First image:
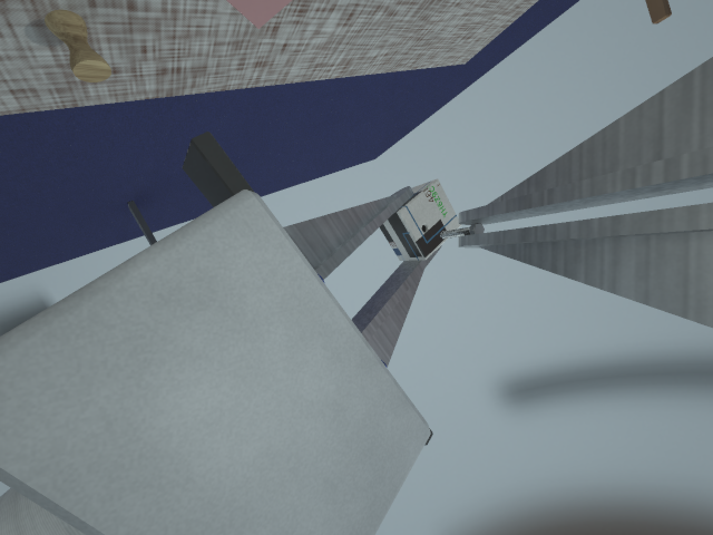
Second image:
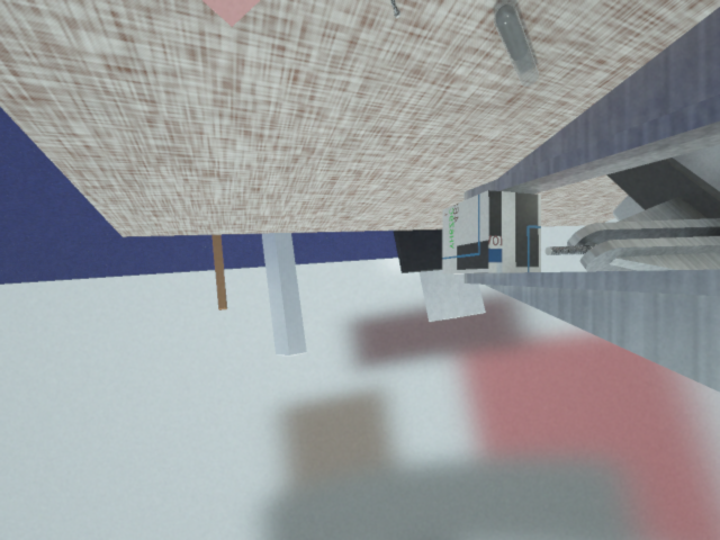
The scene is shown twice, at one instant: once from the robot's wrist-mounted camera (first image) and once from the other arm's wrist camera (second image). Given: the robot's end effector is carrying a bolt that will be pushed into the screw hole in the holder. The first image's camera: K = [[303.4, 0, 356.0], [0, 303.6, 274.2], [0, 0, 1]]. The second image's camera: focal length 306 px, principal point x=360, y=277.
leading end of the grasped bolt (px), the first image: x=443, y=235
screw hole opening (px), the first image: x=425, y=228
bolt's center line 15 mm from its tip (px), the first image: x=472, y=230
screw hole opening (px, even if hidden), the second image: x=524, y=239
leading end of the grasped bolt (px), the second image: x=548, y=251
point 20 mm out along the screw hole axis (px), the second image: x=573, y=241
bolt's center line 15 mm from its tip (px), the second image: x=585, y=249
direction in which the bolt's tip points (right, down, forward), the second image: [-0.98, 0.05, -0.20]
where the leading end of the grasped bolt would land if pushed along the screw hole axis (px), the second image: x=526, y=250
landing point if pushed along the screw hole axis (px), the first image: x=428, y=236
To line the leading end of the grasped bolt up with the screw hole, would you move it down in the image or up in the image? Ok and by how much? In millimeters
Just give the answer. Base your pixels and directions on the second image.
up, 3.5 mm
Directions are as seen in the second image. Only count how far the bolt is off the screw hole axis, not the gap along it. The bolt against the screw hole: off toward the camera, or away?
toward the camera
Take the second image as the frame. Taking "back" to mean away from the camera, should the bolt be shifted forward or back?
back
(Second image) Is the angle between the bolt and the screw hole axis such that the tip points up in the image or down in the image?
down
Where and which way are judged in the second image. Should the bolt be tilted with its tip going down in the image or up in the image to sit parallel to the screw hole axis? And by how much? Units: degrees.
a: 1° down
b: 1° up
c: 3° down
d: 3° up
d
